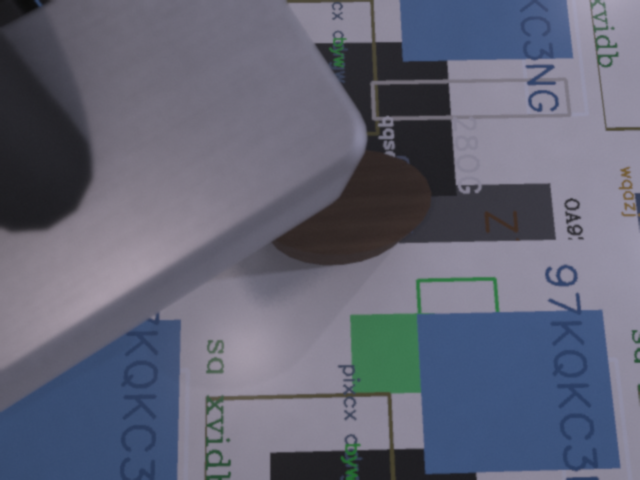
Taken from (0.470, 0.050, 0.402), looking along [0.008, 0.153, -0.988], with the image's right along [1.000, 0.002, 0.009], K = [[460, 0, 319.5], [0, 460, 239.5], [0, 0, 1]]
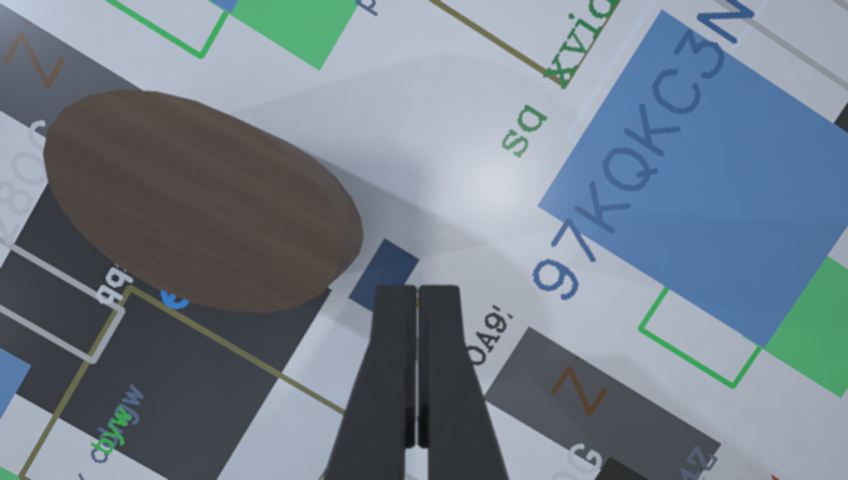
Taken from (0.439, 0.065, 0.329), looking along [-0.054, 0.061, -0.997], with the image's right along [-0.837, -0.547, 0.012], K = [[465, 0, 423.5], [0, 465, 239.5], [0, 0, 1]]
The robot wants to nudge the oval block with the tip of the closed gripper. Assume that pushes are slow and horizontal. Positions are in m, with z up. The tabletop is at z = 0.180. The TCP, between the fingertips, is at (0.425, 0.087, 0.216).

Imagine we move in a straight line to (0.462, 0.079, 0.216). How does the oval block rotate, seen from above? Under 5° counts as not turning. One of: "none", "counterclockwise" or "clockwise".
counterclockwise
